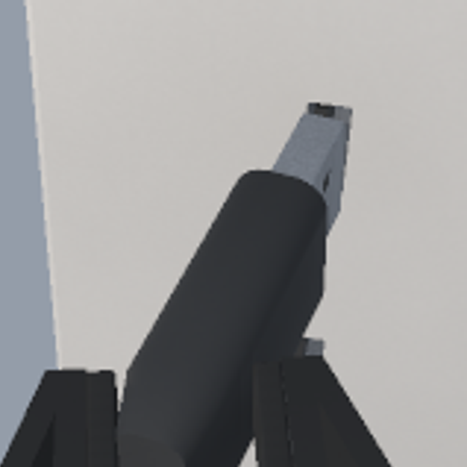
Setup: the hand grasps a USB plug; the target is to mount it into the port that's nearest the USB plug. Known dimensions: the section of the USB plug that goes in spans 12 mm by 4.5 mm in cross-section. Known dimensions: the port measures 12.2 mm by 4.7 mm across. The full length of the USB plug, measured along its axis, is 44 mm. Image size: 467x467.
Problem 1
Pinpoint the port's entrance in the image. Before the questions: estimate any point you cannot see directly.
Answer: x=325, y=149

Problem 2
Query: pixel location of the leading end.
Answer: x=322, y=161

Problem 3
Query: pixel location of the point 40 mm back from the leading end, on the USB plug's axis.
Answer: x=170, y=447

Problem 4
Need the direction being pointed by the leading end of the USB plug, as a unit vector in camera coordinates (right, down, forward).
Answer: [0.40, -0.71, 0.58]

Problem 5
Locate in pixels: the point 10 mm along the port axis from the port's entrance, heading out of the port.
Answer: x=311, y=213

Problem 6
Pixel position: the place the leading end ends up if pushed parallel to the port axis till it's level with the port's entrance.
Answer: x=330, y=124

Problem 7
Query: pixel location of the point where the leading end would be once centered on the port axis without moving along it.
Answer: x=317, y=186

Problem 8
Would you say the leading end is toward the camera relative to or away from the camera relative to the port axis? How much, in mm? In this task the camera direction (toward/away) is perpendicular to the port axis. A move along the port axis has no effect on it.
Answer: toward, 4 mm

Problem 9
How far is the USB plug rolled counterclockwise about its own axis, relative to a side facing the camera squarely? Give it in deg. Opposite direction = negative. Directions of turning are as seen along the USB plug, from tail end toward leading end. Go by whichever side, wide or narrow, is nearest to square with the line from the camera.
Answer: 19

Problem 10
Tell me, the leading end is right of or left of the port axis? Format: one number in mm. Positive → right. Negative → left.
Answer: 0

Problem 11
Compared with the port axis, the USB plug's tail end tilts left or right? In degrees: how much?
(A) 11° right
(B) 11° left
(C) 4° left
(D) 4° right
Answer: B

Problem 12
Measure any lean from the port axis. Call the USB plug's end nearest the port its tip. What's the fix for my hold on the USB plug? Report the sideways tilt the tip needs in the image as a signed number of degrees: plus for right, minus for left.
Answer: -11°

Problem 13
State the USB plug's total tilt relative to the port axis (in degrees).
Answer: 11°
